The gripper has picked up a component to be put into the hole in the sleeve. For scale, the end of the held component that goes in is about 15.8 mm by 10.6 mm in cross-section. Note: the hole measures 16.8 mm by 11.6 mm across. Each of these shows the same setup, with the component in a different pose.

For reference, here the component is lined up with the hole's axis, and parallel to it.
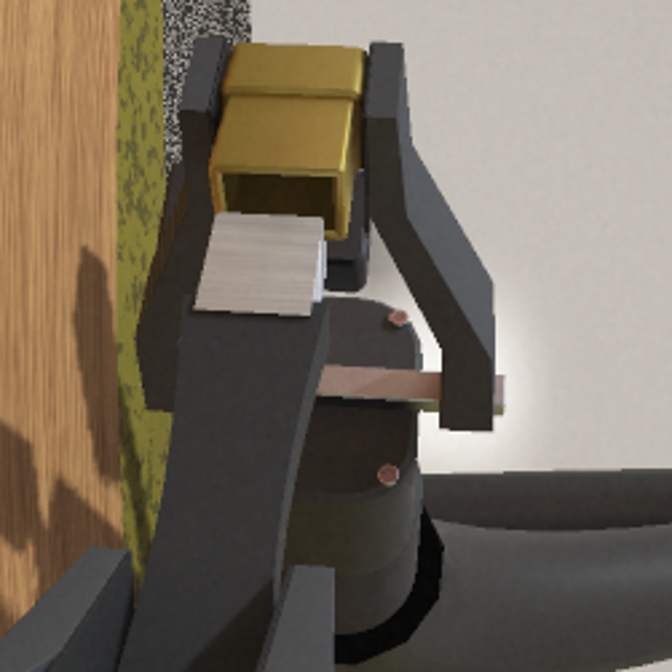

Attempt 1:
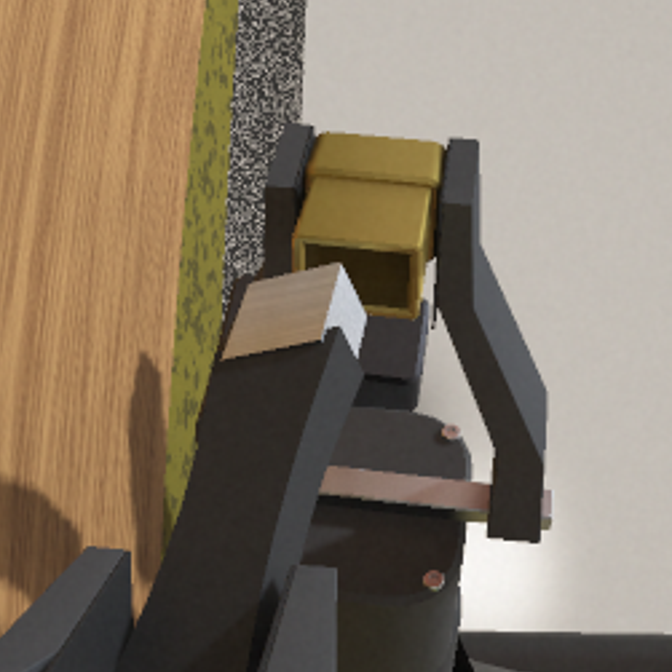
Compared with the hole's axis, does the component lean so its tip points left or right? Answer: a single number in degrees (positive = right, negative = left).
1
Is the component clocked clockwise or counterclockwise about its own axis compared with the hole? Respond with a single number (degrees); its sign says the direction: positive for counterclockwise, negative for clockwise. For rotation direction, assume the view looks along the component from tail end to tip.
22
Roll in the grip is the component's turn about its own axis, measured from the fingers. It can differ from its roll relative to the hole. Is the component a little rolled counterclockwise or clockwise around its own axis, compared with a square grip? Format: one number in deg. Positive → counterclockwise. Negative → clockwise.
22

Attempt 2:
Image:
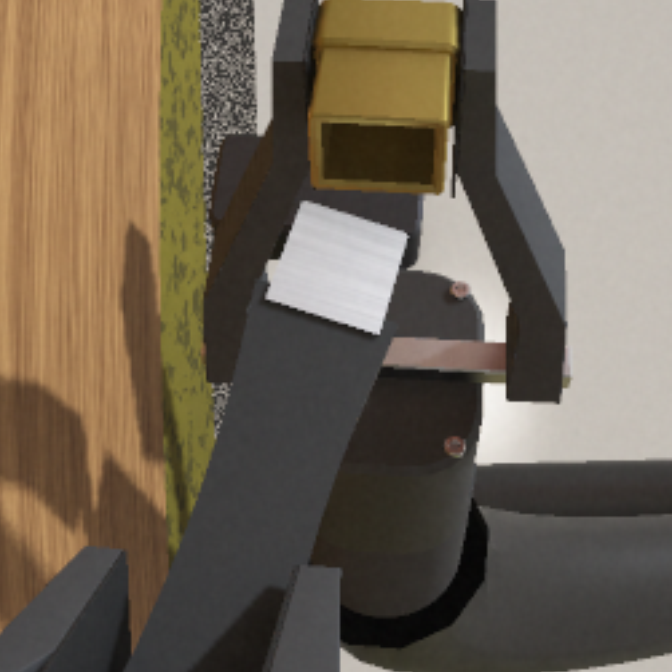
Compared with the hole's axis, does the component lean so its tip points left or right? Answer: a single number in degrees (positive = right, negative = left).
9
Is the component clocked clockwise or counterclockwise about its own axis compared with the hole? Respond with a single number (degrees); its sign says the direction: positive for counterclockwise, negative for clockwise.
-12
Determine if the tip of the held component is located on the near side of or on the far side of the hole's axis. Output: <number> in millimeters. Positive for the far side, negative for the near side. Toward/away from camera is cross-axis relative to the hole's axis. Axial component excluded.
5.1
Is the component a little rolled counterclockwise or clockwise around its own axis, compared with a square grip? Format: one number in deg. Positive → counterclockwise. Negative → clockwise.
-12

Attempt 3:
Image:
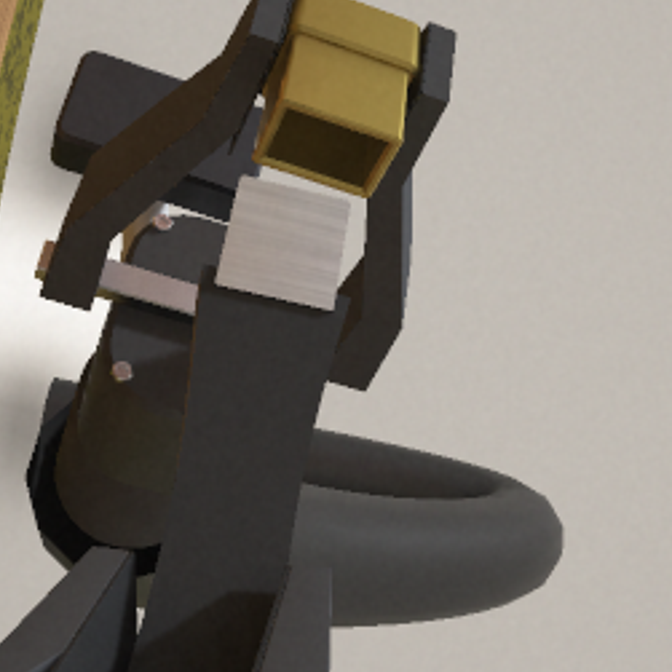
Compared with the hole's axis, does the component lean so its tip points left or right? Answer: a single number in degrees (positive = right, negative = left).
1
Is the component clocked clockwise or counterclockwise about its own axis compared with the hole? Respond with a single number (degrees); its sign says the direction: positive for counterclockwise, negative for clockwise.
7
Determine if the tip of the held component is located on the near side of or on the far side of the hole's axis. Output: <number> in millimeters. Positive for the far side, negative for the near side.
-6.1
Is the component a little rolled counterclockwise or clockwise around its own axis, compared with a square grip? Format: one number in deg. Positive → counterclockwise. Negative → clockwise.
-14

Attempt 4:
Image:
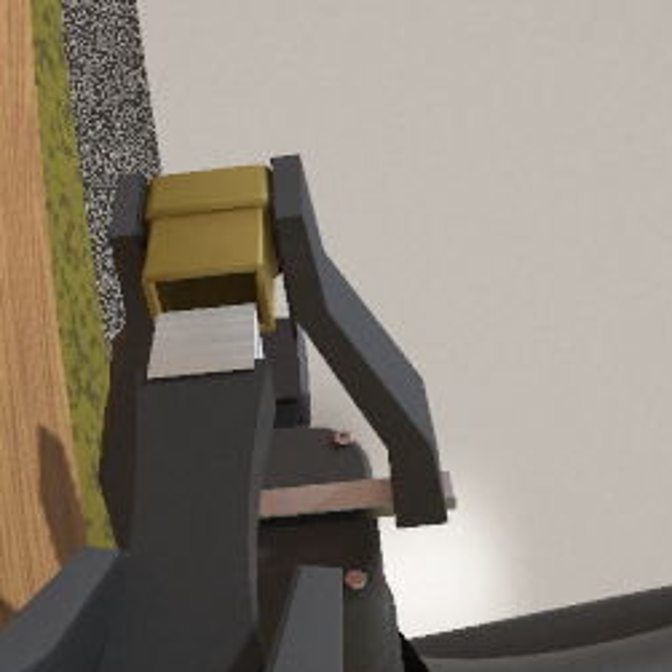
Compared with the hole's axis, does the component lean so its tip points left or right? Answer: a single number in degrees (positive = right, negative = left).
1
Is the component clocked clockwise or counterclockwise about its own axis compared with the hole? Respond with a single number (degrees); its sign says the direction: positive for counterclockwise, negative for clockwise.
-1
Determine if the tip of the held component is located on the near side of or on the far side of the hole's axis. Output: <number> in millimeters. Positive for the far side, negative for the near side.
-2.0
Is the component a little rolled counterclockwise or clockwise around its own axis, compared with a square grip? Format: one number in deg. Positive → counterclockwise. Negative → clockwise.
6
